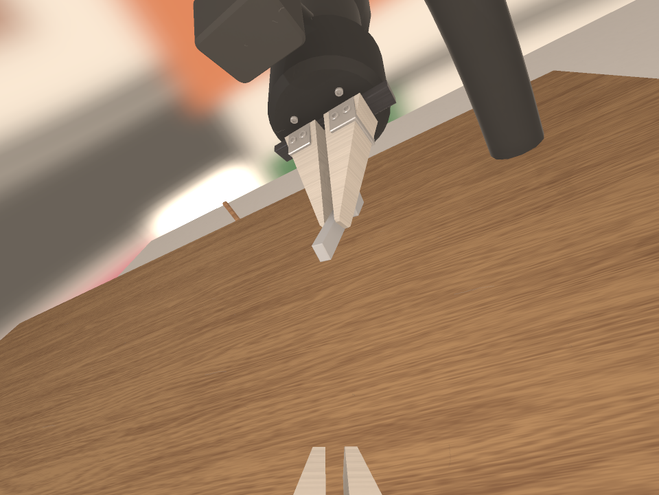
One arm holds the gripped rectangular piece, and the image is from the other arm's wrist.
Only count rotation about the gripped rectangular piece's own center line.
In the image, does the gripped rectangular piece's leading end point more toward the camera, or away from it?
Toward
